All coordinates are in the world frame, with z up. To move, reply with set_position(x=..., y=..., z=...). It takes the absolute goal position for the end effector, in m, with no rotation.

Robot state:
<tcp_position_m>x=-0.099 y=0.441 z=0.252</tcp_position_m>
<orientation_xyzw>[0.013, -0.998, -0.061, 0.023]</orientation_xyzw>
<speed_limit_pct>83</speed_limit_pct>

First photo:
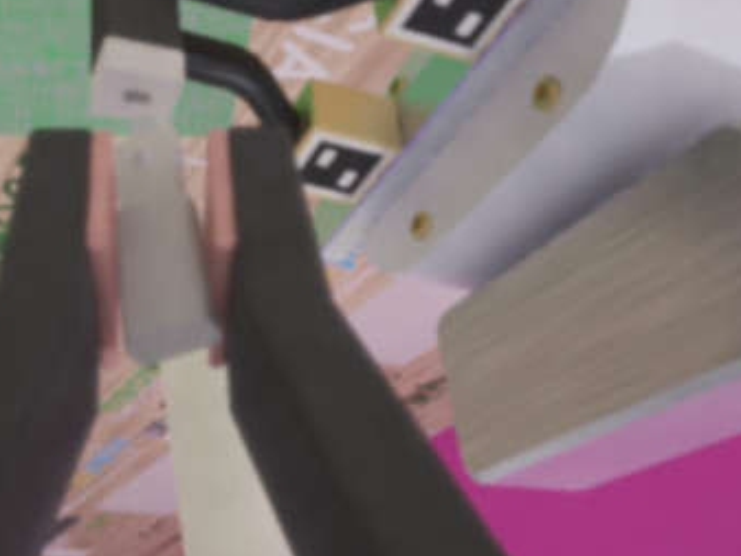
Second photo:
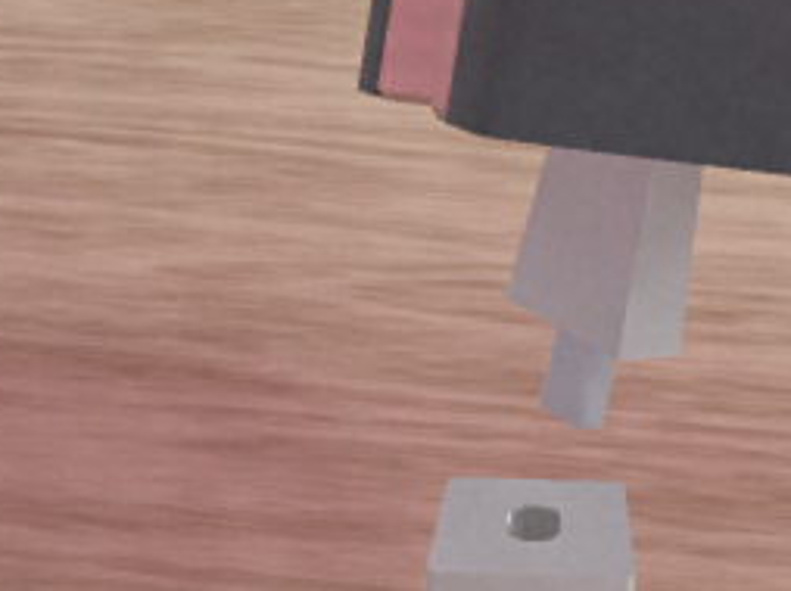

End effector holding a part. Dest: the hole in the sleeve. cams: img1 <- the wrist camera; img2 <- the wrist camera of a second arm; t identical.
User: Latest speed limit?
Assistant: 83%
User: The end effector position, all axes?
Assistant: x=-0.099 y=0.441 z=0.252
